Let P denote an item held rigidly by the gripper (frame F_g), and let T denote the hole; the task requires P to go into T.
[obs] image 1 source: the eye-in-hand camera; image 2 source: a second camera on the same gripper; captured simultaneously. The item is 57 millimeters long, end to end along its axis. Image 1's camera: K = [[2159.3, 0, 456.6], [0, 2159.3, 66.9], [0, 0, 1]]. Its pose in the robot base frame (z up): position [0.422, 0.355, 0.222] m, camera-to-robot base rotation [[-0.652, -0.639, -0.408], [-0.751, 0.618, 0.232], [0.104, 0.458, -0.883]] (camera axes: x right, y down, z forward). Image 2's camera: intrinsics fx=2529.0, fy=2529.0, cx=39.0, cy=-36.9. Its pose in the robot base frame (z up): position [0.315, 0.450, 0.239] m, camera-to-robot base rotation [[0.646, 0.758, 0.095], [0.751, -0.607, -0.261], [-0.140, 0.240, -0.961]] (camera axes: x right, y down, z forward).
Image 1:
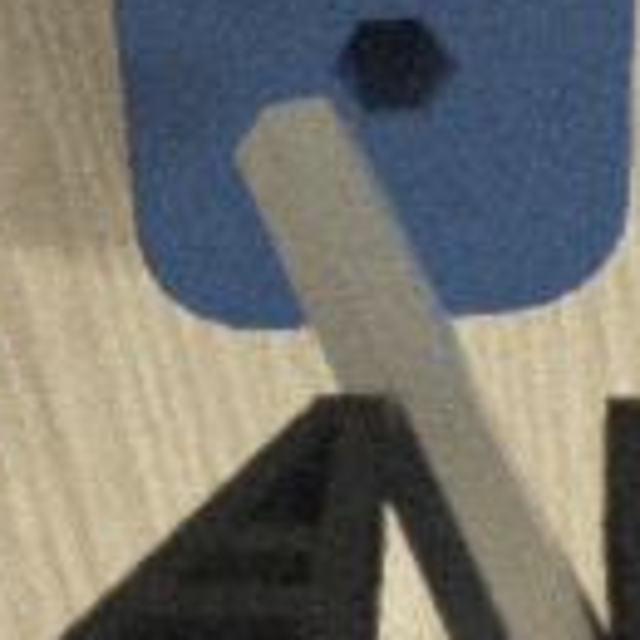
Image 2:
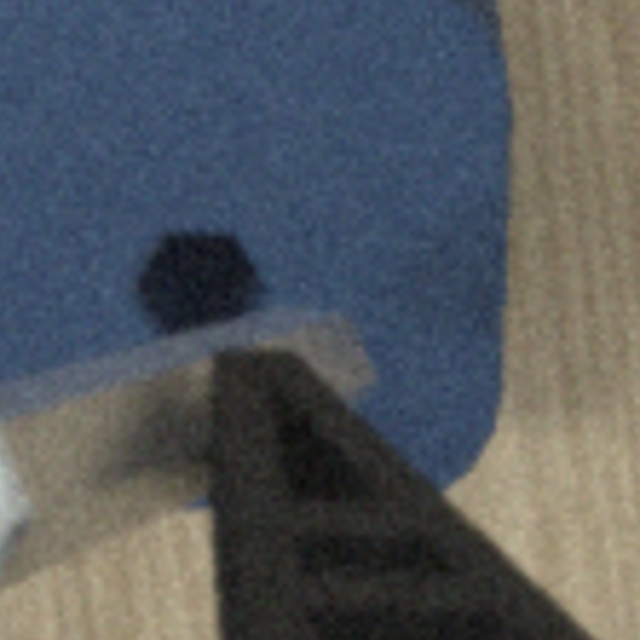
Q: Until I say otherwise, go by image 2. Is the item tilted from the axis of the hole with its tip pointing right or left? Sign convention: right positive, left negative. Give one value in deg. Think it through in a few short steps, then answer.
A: Tip at (312, 368)
30 mm back along its center line: (149, 428)
If it were straight, that would be at (292, 587)
The difference has a component of 165.6 px left
At about 18.5 px/mm, that's 165.6 / 18.5 = 9.0 mm
Its rear end leans asin(9.0 / 30) = 17° that way, so its tip points right
Answer: 17
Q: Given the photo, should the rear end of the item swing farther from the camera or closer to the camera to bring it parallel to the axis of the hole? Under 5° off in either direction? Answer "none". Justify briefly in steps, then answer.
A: Tip at (312, 368)
30 mm back along its center line: (149, 428)
If it were straight, that would be at (292, 587)
The difference has a component of 113.2 px closer to the camera
At about 16.82 px/mm, that's 113.2 / 16.82 = 6.7 mm
Its rear end leans asin(6.7 / 30) = 13° that way, so its tip points farther from the camera
Answer: Farther
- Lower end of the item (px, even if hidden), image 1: (291, 135)
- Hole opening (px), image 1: (391, 69)
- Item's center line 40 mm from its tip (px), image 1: (497, 571)
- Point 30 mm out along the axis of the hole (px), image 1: (427, 277)
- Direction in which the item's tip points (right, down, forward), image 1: [-0.36, -0.64, 0.68]
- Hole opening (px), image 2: (200, 291)
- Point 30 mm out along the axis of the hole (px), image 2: (160, 477)
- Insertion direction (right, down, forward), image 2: [0.14, -0.24, 0.96]
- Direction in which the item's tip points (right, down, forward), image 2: [0.40, 0.04, 0.92]
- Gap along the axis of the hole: 11.0 mm
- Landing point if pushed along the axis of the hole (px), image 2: (318, 306)
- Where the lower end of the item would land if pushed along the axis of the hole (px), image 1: (286, 66)
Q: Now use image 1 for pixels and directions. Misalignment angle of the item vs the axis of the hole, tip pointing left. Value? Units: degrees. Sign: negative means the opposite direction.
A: 14
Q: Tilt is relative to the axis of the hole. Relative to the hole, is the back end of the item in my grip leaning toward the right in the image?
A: Yes
